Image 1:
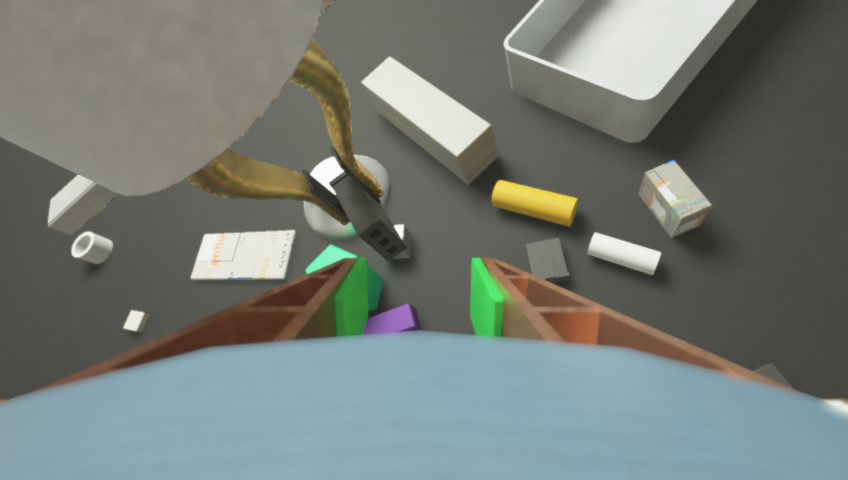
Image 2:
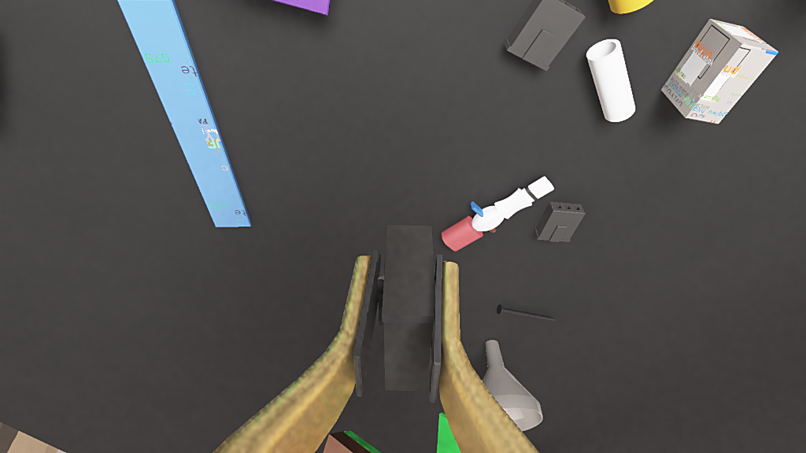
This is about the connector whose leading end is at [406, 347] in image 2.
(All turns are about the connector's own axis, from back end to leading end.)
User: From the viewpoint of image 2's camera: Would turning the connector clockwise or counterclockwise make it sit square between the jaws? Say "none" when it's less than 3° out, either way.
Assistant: Clockwise
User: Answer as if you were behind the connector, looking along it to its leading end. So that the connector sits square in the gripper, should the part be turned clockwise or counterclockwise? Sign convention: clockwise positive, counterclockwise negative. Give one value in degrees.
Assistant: 4
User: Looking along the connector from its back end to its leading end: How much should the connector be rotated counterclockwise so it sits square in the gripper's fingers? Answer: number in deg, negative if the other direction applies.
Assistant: -4
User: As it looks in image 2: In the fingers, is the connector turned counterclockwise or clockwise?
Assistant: Counterclockwise
